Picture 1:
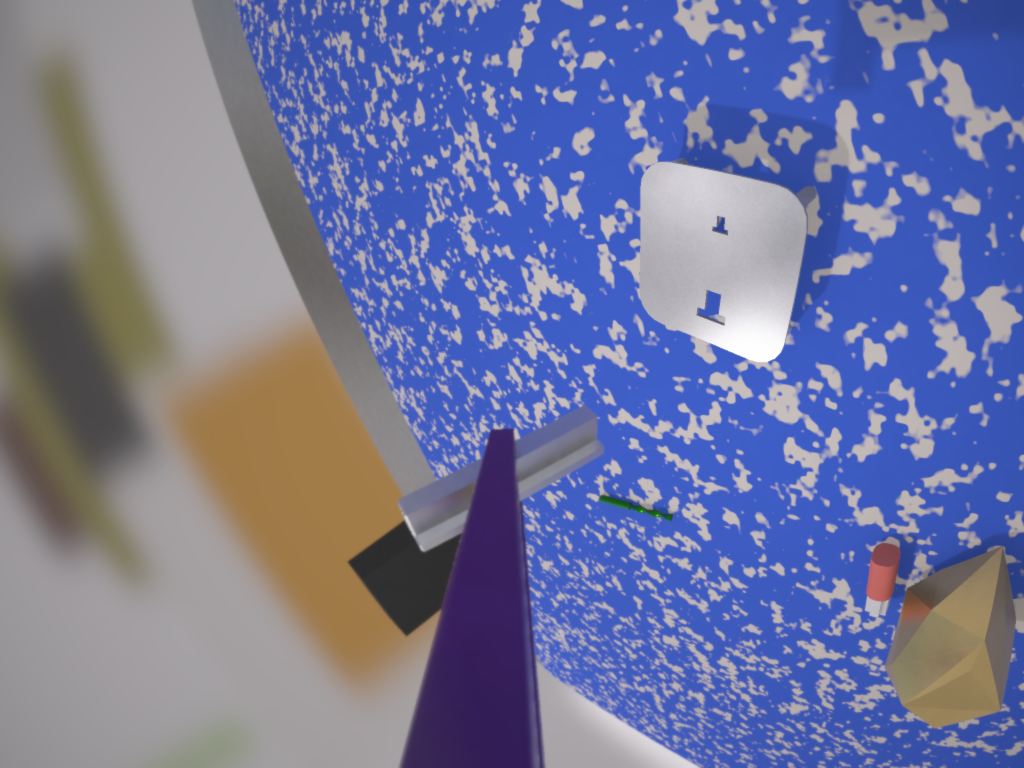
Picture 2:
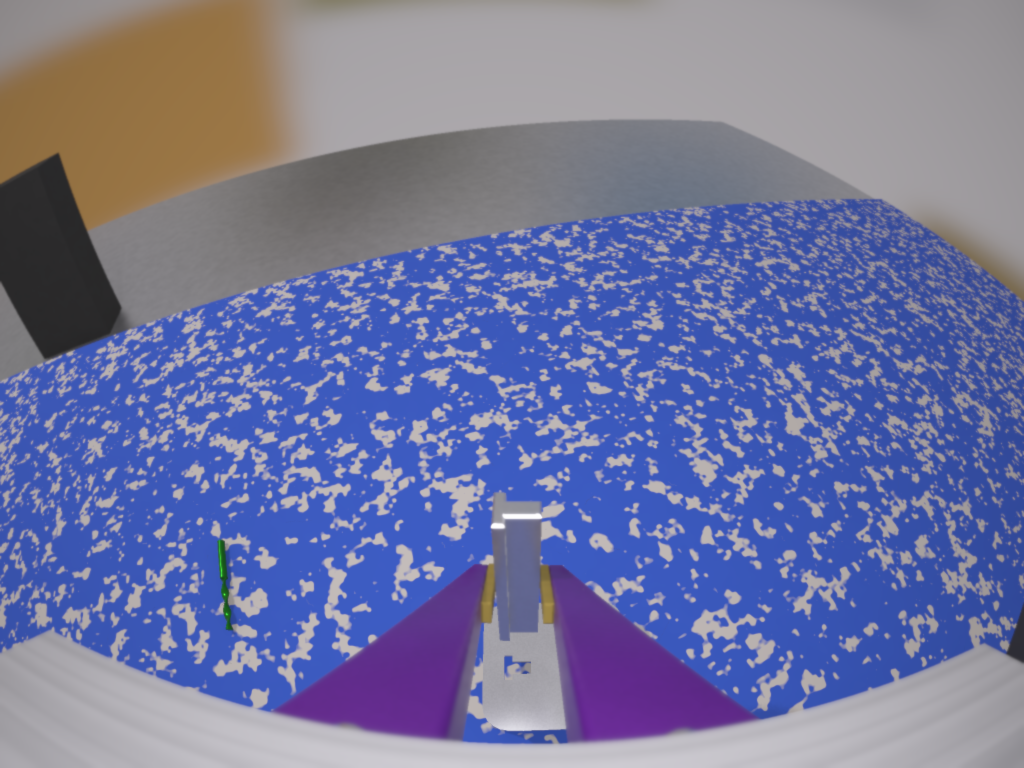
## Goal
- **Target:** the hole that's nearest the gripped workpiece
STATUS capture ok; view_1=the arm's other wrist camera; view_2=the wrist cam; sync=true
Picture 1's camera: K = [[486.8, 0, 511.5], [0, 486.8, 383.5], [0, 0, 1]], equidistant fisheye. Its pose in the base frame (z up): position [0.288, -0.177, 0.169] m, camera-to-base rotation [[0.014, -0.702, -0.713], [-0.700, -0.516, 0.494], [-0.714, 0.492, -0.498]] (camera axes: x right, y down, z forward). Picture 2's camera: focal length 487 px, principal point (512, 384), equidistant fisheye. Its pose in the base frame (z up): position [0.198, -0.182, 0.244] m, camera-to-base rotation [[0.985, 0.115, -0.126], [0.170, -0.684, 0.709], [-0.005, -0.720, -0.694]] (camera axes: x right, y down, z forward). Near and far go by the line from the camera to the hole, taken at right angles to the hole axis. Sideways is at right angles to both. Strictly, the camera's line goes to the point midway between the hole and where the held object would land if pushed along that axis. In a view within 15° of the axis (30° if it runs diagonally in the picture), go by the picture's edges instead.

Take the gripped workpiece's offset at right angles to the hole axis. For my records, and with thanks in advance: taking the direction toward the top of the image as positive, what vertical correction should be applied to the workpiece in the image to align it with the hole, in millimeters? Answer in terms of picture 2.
+4 mm
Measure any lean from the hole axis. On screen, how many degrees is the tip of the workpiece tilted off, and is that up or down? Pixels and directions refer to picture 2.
13°, down
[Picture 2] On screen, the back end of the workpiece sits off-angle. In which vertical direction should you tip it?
Down
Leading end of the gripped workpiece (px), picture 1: (592, 425)
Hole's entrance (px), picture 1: (712, 306)
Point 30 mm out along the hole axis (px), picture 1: (671, 342)
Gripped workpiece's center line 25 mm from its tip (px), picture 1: (509, 470)
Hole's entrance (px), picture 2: (517, 667)
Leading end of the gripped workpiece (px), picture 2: (519, 626)
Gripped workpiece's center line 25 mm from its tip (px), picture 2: (518, 578)
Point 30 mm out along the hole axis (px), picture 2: (518, 651)
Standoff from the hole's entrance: 76 mm
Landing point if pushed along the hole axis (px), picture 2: (517, 675)
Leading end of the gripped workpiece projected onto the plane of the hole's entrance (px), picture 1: (720, 309)
